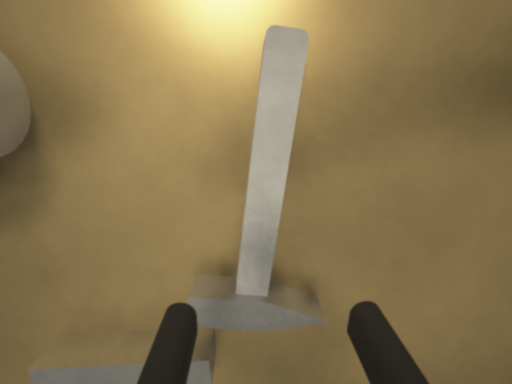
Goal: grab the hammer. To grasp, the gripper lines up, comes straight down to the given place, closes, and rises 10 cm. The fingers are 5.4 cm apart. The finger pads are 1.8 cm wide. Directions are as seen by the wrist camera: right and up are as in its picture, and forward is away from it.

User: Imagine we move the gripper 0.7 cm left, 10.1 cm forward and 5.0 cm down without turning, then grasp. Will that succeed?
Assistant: No.

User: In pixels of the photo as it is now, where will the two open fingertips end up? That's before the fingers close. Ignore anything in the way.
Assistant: (218, 320) and (290, 319)

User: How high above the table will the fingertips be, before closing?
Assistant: 0.8 cm

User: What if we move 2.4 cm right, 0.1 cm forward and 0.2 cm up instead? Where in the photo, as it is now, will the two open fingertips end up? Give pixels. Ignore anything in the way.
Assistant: (265, 313) and (412, 312)

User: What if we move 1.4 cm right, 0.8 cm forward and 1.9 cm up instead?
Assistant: (239, 259) and (375, 259)
